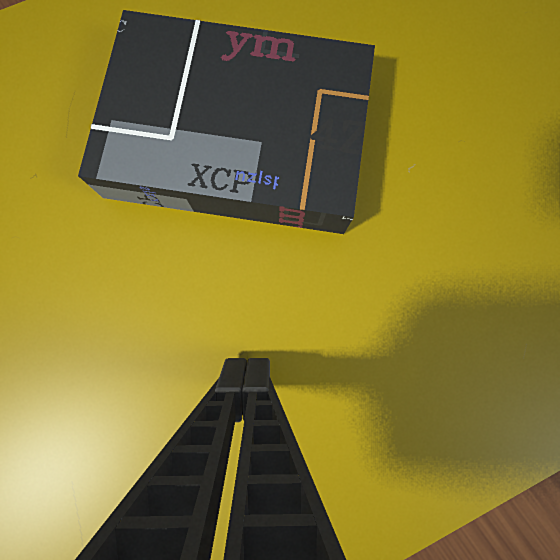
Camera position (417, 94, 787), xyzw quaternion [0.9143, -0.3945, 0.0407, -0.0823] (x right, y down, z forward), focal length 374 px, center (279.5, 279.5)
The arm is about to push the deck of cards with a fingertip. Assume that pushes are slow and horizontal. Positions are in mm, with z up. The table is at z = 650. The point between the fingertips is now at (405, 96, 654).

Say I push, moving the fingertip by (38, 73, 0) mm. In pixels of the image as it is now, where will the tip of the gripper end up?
(179, 164)

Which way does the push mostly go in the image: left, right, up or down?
up

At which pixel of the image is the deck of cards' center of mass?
(235, 123)

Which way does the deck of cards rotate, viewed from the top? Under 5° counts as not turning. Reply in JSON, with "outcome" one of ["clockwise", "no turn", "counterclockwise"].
{"outcome": "clockwise"}
